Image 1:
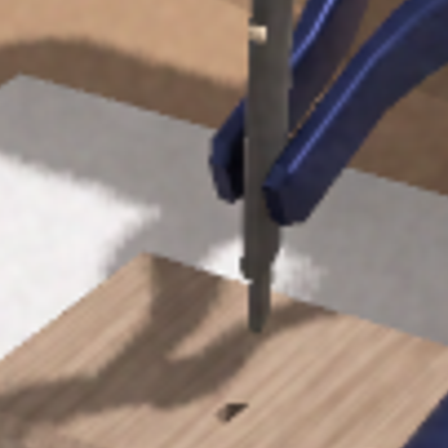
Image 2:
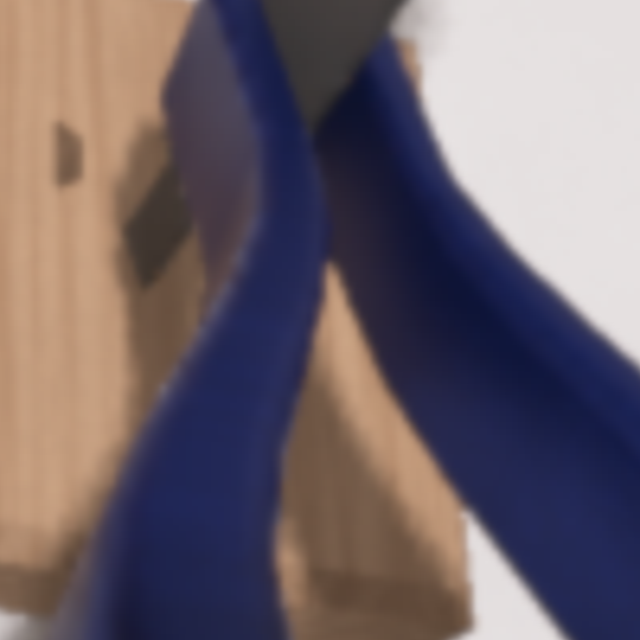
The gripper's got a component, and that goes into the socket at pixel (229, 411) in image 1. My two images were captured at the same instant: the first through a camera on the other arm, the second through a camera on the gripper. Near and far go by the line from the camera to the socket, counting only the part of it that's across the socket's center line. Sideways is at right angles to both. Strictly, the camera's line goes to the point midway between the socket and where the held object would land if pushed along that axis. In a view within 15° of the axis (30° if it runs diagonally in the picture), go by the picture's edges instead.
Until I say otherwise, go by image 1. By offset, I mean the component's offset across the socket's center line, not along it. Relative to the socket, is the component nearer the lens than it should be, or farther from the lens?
Farther
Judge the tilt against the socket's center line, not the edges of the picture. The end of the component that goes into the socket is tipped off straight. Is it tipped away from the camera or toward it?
away
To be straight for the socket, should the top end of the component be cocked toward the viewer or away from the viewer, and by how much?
Away from the viewer, 9°
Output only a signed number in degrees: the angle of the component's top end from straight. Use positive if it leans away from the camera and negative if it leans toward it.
-9
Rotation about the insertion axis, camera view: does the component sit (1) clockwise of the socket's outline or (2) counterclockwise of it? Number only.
2
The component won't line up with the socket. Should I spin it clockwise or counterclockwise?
Spin it 13° clockwise.
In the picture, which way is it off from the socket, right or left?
right
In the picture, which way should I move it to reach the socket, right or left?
left
